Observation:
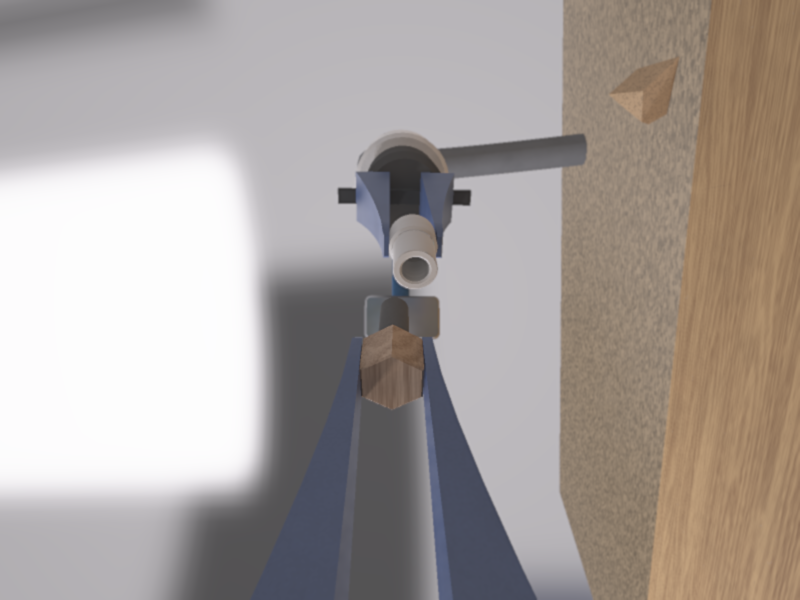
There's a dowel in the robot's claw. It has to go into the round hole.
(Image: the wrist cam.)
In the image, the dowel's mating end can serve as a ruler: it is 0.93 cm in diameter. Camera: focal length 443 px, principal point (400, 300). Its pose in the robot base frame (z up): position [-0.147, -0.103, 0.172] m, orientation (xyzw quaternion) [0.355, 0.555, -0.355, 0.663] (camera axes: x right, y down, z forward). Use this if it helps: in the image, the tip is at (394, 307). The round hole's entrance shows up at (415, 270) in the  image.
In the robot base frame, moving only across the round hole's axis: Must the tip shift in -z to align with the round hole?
yes
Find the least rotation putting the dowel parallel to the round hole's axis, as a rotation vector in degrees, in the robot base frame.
[-1, 0, -2]
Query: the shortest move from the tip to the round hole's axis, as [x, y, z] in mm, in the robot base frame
[1.9, -0.8, -8.0]
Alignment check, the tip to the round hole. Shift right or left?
right
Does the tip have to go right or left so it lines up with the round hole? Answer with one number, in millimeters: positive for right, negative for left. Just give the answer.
8.1
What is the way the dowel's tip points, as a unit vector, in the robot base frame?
[-0.03, -1.00, 0.06]
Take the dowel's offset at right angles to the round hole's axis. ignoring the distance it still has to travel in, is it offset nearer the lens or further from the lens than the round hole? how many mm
nearer the lens, 1.3 mm
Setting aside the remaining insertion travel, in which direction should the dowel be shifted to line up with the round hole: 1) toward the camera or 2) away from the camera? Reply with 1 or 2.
2
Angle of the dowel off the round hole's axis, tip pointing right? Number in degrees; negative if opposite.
1
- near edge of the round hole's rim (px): (414, 257)
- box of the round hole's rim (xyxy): [401, 257, 429, 282]
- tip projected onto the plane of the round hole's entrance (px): (394, 268)
